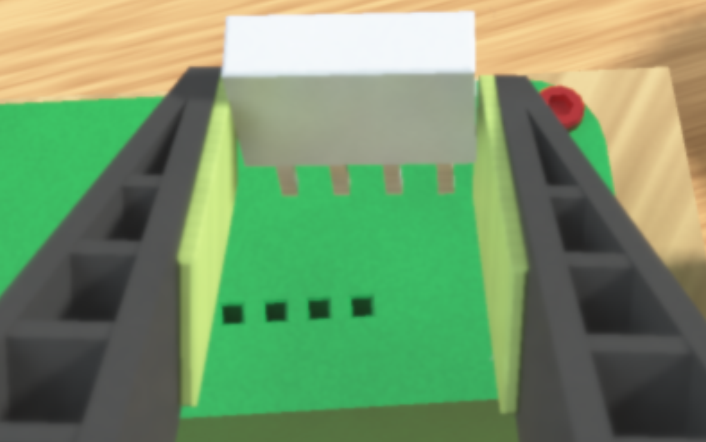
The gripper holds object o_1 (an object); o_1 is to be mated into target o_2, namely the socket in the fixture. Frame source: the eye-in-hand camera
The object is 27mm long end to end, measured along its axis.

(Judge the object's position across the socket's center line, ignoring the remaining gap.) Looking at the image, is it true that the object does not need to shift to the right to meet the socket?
Yes
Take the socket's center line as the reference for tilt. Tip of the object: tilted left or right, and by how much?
Right by 5°
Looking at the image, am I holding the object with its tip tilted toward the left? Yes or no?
No
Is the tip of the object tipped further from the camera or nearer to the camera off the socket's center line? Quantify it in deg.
Further, 2°
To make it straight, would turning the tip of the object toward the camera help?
Yes
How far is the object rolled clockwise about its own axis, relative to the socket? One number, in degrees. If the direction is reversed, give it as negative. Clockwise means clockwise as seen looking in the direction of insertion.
5
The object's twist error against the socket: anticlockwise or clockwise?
The twist error is clockwise.
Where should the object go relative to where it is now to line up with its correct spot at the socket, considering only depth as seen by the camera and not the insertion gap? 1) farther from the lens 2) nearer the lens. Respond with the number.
1
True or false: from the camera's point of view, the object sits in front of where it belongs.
True
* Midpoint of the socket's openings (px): (297, 309)
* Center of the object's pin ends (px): (368, 187)
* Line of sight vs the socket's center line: 26°
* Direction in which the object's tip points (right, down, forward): [0.05, 0.53, 0.85]
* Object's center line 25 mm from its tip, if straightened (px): (374, 42)
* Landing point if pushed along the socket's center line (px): (361, 353)
